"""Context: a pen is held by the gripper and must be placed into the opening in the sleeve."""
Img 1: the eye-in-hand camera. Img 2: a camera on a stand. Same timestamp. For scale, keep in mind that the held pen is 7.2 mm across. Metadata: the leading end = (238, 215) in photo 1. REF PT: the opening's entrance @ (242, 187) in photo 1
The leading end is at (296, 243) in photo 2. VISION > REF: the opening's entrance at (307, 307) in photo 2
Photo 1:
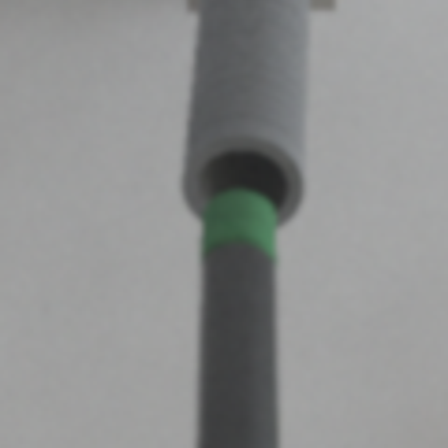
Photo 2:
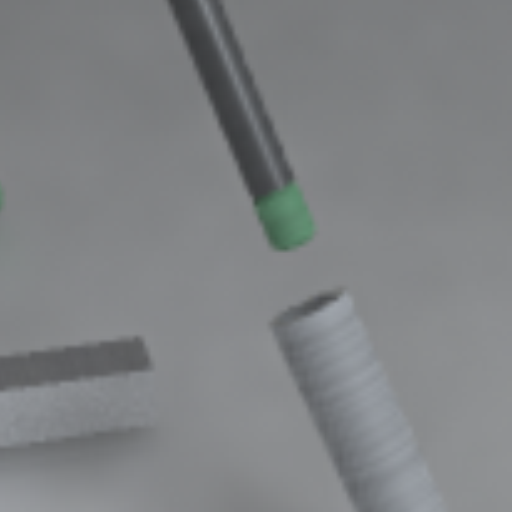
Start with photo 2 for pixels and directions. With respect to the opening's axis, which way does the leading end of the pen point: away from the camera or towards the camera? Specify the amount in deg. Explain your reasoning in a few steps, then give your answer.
If it were straight, the pen would be seen about 80° from end-on
It's seen about 79° from end-on
Its rear end leans 80 - 79 = 1° towards the camera, so its leading end points away from the camera
Answer: Away, 1°

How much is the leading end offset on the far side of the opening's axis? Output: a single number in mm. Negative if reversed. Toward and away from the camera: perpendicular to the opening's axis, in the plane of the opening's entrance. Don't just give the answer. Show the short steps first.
Photo 2: leading end at (296, 243), opening at (307, 307)
Photo 1: leading end at (238, 215), opening at (242, 187)
Let g be the gap along the axis, d the offset away from photo 2's camera, and s the offset to the right in photo 2
s ≈ 2.4 mm
In photo 2 it looks 9.1 mm out along the axis: 0.98 g + 0.18 d = 9.1
In photo 1 it looks -0.2 mm across the axis (right is positive): -0.79 d + 0.62 s = -0.2
Solving: g = 8.9 mm, d = 2.1 mm
Answer: 2.1
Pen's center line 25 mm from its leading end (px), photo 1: (237, 388)
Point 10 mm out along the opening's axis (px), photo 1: (238, 249)
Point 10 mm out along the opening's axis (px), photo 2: (279, 246)
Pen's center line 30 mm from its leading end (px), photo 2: (216, 54)
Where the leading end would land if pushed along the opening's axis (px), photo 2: (321, 298)
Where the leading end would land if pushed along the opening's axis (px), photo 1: (242, 161)
